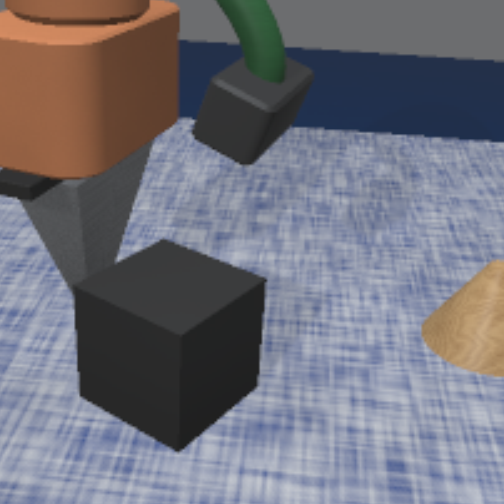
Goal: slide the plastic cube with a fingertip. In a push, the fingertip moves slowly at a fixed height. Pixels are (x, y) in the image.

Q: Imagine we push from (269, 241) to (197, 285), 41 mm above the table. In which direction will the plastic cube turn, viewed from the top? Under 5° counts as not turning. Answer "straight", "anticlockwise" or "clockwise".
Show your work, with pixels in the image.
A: In the image, it goes mostly left.
The center of mass is at (170, 338). Projected to the push's height, it's at (171, 303).
The push's line passes through the center of mass.
Pushing left, through the center of mass, slides it with almost no turn.
Answer: straight
